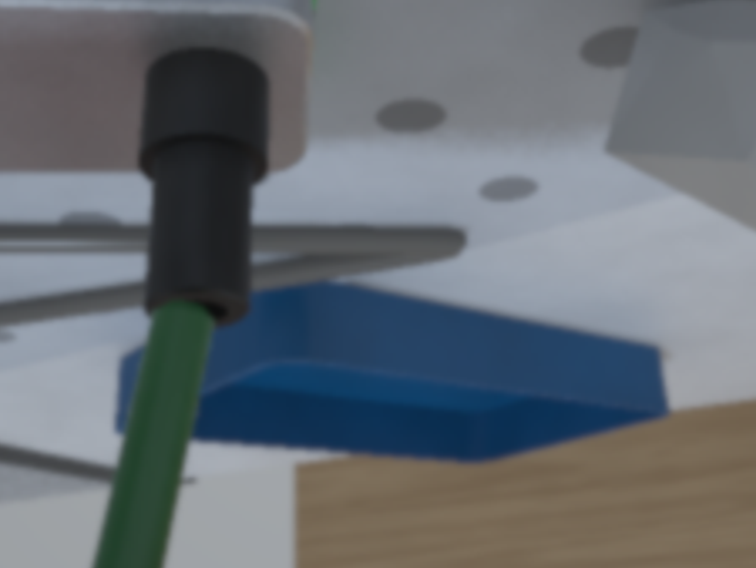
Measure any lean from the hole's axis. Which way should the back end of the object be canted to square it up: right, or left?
It should be canted right.

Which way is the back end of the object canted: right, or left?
It's canted left.

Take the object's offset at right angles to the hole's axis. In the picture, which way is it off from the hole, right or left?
left

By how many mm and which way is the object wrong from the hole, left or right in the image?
1 mm left

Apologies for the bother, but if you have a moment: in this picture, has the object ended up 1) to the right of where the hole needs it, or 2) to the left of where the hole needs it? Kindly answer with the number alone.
2

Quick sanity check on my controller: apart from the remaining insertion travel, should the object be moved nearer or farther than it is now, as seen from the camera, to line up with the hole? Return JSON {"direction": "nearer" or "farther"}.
{"direction": "farther"}
